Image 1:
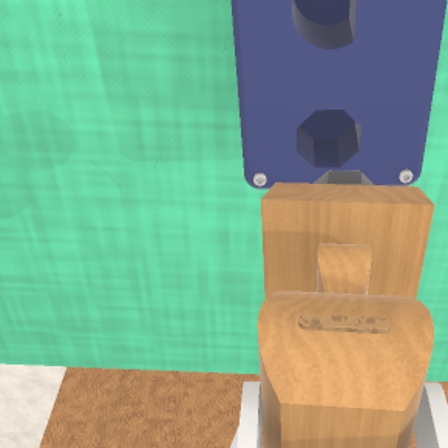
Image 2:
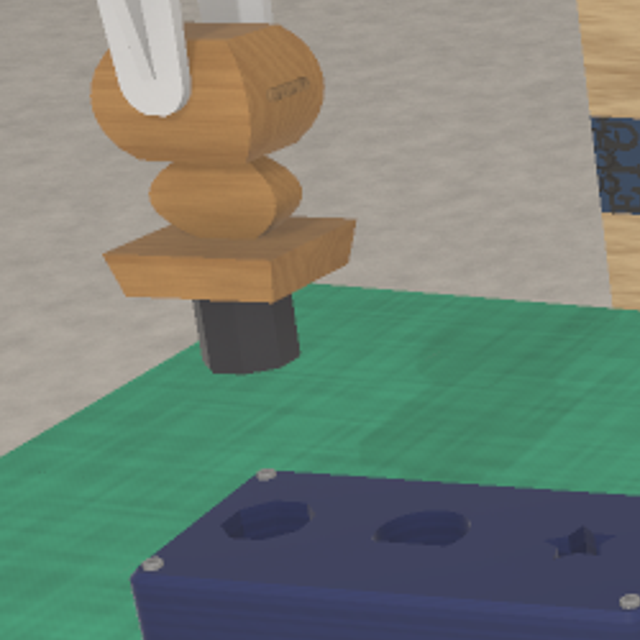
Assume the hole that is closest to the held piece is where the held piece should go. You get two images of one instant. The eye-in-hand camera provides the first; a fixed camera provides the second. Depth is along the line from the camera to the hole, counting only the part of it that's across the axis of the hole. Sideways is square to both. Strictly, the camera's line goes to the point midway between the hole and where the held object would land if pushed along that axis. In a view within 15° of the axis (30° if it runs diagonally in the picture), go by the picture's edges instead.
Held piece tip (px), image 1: (342, 201)
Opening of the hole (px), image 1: (328, 139)
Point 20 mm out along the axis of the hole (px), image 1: (331, 172)
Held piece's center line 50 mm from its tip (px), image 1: (339, 339)
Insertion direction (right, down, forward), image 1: [0.03, -0.69, 0.72]
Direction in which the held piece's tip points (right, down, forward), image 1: [0.10, -0.71, 0.70]
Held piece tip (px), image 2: (252, 361)
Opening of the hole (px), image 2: (268, 520)
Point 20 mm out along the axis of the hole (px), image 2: (254, 444)
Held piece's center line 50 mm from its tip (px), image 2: (218, 149)
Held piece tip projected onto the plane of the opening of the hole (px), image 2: (283, 524)
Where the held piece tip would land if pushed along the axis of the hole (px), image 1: (334, 125)

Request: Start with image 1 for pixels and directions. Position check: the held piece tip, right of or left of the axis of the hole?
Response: Right

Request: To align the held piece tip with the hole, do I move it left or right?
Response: Left

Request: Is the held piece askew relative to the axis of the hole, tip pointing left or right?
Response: Right

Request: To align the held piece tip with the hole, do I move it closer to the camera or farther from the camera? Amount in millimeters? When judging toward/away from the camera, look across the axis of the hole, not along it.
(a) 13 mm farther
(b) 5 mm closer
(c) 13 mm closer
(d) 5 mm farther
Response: d

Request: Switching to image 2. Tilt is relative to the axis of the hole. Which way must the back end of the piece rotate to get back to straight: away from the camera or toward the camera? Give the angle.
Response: Toward the camera, 4°

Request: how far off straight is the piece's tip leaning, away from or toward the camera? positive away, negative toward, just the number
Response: -4°

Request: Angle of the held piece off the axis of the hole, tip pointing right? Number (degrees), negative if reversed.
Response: -2
